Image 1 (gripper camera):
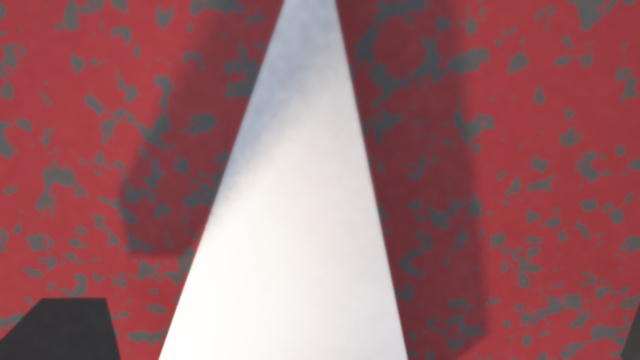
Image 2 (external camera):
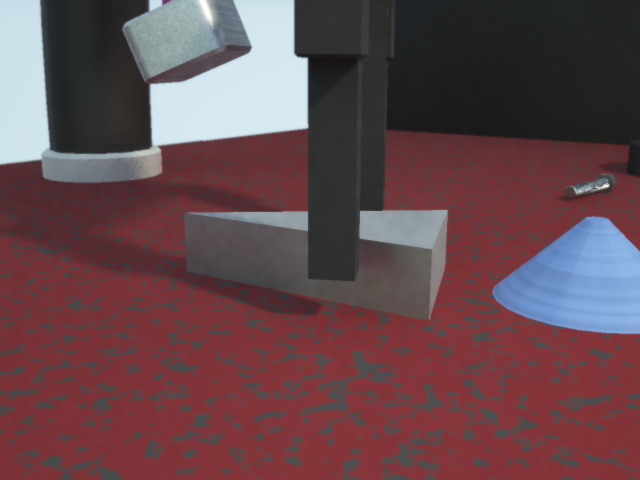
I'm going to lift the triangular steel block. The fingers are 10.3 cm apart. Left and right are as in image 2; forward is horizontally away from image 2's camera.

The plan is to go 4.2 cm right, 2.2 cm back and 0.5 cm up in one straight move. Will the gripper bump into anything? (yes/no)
no
